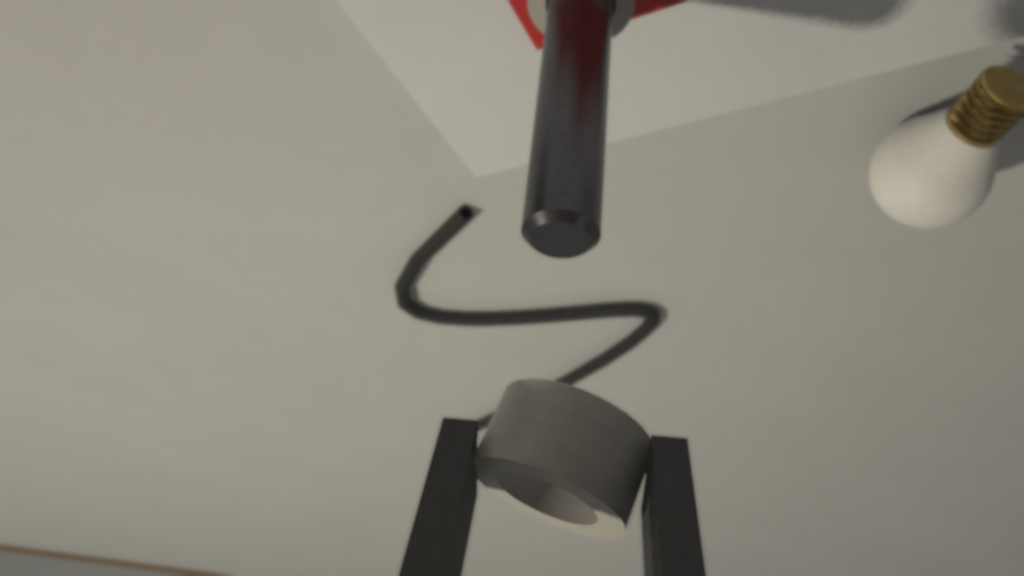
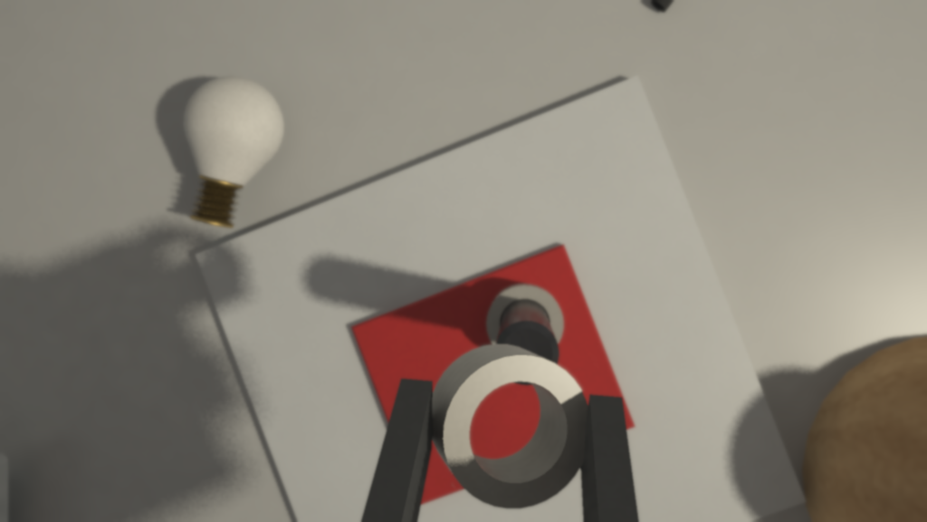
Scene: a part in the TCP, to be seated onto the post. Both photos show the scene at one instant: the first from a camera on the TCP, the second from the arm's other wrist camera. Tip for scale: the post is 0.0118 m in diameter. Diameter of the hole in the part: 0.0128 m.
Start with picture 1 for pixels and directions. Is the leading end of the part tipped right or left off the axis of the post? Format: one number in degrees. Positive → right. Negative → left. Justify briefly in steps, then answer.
Leading end at (578, 420)
10 mm back along its center line: (547, 495)
If it were straight, that would be at (573, 501)
The difference has a component of 26.1 px left
At about 8.68 px/mm, that's 26.1 / 8.68 = 3.0 mm
Its rear end leans asin(3.0 / 10) = 17° that way, so its leading end points right
Answer: 17

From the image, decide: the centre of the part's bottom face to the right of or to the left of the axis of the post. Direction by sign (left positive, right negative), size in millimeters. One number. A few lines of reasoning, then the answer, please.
Leading end at (578, 420), post at (560, 240)
Gap along the axis ≈ 29.7 mm
Pushed straight on, it lands at (590, 225)
Its miss has a component of 28.9 px right
Scale that way ≈ 6.97 px/mm
Offset = 28.9 / 6.97 = 4.1 mm
Answer: -4.1

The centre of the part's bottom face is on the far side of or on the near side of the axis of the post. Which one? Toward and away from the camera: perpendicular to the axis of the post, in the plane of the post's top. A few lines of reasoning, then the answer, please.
Leading end at (578, 420), post at (560, 240)
Gap along the axis ≈ 29.7 mm
Pushed straight on, it lands at (590, 225)
Its miss has a component of 17.7 px to the near side
Scale that way ≈ 4.11 px/mm
Offset = 17.7 / 4.11 = 4.3 mm
Answer: near side

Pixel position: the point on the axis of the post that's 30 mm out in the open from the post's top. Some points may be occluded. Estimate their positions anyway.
(543, 433)

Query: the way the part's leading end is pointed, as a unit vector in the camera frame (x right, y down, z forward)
[0.40, -0.79, 0.47]

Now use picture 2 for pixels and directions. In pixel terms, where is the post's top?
(526, 354)

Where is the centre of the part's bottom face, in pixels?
(496, 413)

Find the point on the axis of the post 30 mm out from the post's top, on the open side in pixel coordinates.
(528, 385)

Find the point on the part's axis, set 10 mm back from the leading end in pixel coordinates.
(517, 431)

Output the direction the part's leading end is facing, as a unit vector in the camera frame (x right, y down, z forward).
[-0.23, -0.02, 0.97]

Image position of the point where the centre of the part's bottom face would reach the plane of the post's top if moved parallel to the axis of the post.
(501, 375)

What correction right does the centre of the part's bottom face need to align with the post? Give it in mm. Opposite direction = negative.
4.5

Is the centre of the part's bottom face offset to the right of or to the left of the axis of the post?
left
